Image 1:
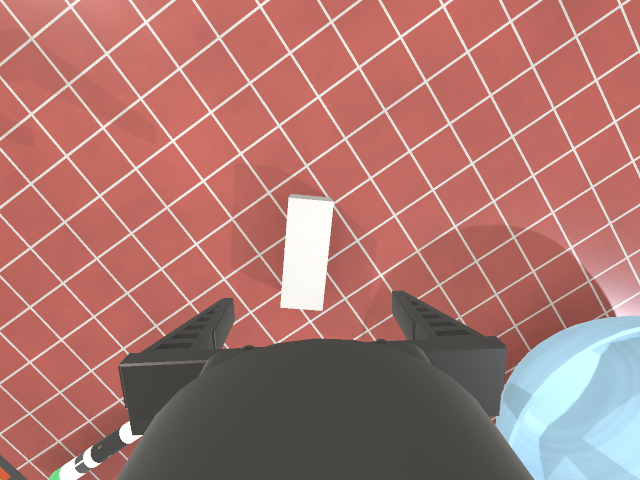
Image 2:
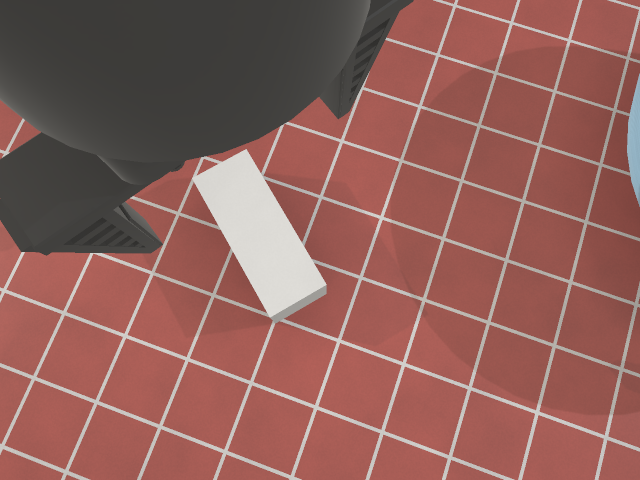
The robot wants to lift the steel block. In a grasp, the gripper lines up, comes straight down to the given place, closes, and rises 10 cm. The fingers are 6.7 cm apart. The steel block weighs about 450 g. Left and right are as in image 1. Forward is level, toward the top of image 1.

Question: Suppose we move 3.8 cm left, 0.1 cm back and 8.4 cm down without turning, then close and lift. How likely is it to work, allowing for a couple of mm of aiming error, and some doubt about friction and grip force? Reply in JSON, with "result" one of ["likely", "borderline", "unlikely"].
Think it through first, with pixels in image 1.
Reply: Open fingertips: (204, 259) and (305, 254)
Their height above the table: 1.9 cm
Way in: a finger hits the steel block at (306, 265).
Answer: {"result": "unlikely"}

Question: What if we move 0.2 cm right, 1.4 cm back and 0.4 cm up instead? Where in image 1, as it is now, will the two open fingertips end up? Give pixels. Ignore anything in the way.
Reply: (238, 345) and (396, 337)

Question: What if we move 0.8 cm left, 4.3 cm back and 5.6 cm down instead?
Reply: (244, 336) and (353, 331)

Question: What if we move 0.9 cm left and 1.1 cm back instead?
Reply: (214, 333) and (369, 326)

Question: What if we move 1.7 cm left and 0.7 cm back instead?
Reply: (195, 325) and (352, 318)
